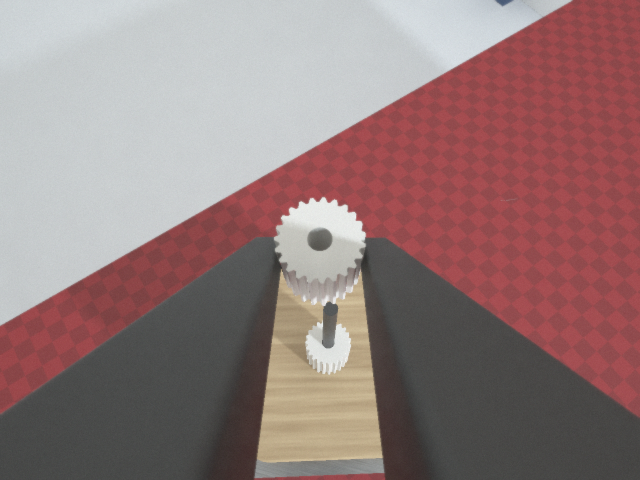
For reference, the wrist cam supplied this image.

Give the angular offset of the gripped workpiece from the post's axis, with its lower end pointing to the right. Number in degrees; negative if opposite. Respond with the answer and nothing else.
1
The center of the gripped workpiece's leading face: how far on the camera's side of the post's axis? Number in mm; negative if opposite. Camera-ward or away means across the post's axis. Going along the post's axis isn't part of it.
3
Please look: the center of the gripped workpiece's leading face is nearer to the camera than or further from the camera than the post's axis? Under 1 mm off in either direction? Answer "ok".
Nearer
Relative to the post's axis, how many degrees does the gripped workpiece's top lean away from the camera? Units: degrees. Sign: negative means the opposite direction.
-6
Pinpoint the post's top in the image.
(330, 308)
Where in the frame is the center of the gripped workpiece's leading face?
(321, 268)
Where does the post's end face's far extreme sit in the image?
(331, 301)
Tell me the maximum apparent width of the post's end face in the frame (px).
15 px
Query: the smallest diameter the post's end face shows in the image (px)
14 px
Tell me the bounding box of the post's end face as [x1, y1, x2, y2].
[323, 301, 338, 315]
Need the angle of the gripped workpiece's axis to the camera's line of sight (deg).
17°
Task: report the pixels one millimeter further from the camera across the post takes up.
2.8
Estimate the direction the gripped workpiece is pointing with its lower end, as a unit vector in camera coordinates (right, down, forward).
[0.02, 0.35, 0.94]
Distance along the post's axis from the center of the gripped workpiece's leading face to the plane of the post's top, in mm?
43 mm
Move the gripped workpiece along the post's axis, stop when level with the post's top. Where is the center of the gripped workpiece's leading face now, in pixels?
(320, 316)
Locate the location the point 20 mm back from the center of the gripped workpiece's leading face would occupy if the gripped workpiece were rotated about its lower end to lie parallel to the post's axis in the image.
(322, 233)
